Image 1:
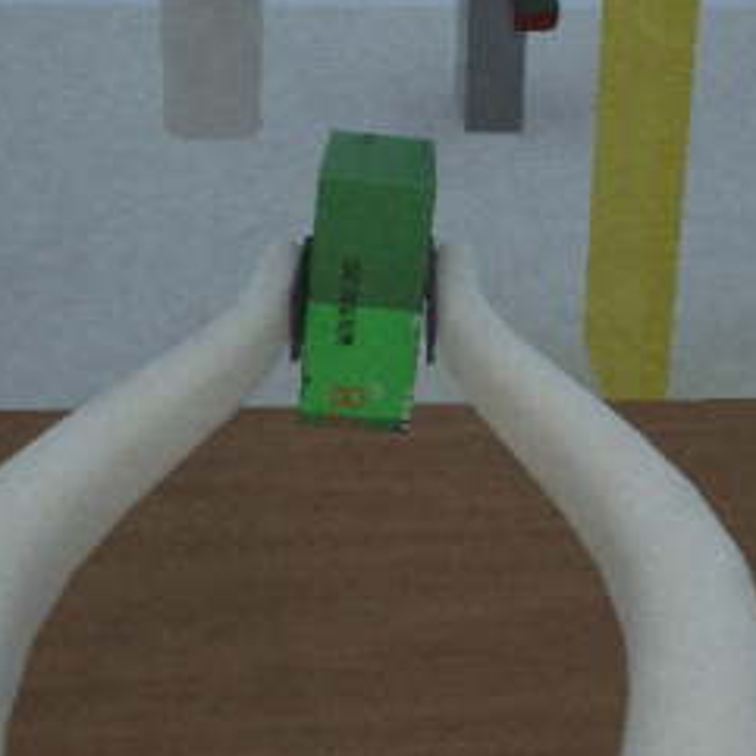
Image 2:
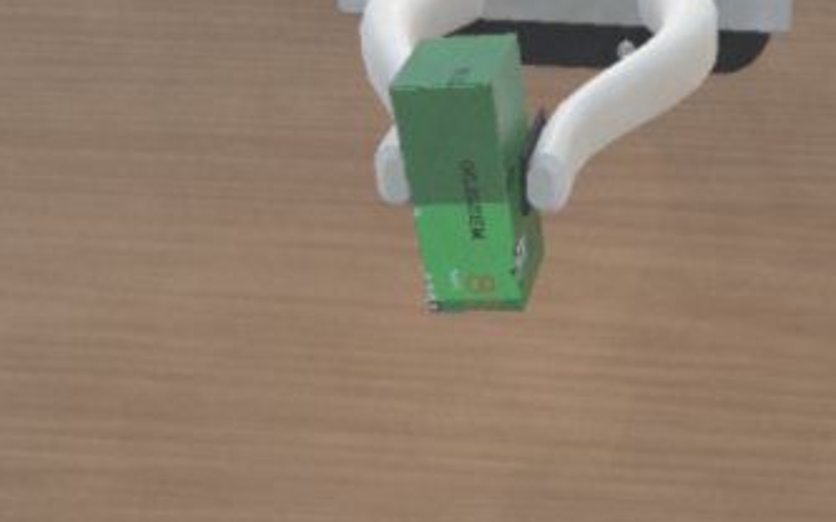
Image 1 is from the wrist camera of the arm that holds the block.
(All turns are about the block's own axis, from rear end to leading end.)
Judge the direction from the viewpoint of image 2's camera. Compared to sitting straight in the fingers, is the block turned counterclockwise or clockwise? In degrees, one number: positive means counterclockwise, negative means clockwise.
5.1

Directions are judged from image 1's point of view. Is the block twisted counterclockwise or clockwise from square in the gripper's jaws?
Clockwise

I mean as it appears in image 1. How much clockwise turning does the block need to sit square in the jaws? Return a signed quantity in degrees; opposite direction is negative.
-5.1
